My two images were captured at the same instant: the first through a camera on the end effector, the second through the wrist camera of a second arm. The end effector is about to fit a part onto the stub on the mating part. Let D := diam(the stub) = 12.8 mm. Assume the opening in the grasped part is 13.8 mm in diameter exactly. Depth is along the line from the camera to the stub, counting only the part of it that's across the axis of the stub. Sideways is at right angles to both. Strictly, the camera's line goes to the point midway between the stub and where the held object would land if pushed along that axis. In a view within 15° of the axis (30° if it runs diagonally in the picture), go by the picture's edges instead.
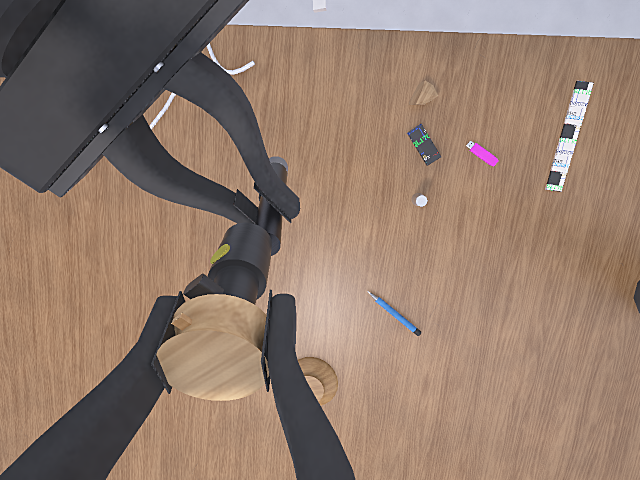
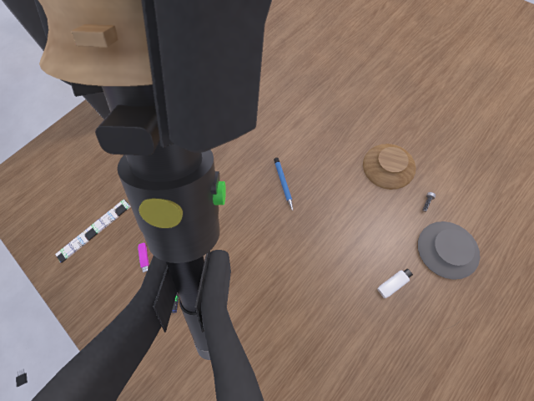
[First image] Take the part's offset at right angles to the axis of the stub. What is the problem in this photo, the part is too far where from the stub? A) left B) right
A
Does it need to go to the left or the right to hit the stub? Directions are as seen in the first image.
right
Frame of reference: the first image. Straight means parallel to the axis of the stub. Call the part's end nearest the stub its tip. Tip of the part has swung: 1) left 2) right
2
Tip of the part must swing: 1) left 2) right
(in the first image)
1
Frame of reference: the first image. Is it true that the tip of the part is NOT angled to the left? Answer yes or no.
yes
